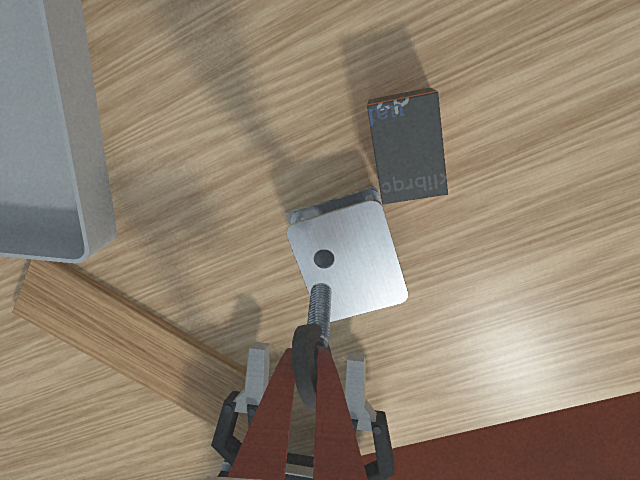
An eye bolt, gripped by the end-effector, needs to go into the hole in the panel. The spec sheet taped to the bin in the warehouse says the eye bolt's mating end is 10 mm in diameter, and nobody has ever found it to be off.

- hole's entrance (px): (324, 259)
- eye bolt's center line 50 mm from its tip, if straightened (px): (315, 355)
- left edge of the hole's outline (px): (313, 258)
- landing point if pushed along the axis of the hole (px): (323, 264)
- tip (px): (321, 290)
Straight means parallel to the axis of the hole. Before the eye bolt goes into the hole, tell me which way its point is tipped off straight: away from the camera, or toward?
Toward
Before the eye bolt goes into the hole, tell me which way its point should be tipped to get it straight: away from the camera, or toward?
Away
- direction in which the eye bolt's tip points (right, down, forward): [0.07, -0.61, 0.79]
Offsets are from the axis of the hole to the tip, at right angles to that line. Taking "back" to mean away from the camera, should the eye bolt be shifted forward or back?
forward
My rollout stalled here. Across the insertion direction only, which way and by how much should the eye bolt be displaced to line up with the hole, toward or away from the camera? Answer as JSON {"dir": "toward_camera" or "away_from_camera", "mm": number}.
{"dir": "toward_camera", "mm": 3}
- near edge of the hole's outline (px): (324, 249)
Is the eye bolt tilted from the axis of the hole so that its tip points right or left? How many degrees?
right, 0.2°
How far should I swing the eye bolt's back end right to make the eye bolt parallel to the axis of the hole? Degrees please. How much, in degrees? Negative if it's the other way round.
0.2
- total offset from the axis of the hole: 3 mm
